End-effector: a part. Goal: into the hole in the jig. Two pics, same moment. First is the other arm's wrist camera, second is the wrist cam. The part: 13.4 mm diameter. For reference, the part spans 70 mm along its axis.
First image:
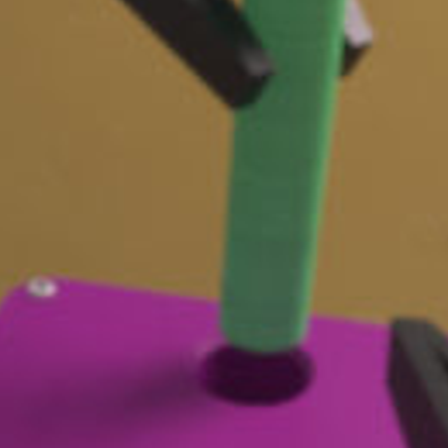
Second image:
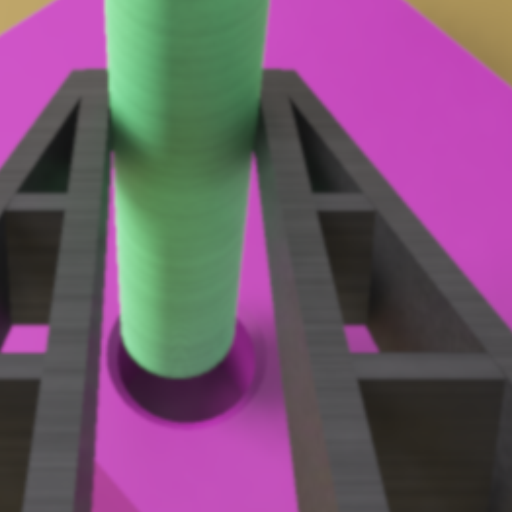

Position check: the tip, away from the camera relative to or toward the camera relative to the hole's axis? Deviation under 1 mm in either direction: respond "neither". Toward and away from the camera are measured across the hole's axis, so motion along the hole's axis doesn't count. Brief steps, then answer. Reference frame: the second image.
The second image: tip at (178, 325), hole at (186, 353)
The first image: tip at (262, 325), hole at (251, 367)
Let g be the gap along the axis, d the offset away from the second image's camera, and s the offset to the right in the second image
s ≈ -1.1 mm
In the second image it looks 3.3 mm out along the axis: 0.42 g + 0.91 d + 0.01 s = 3.3
In the first image it looks 6.5 mm out along the axis: 0.81 g - 0.44 d - 0.39 s = 6.5
Solving: g = 7.6 mm, d = 0.1 mm
=> neither
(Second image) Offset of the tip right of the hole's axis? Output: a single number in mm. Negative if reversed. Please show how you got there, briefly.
Tip at (178, 325), hole at (186, 353)
Gap along the axis ≈ 7.6 mm
Pushed straight in, it lands at (177, 352)
Its miss has a component of 9.1 px left
Scale that way ≈ 8.07 px/mm
Offset = 9.1 / 8.07 = 1.1 mm
=> -1.1
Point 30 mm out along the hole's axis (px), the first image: (268, 196)
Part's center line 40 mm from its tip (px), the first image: (286, 77)
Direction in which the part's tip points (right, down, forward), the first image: [-0.03, 0.80, 0.60]
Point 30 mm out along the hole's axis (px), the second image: (191, 234)
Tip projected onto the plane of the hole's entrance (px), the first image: (258, 365)
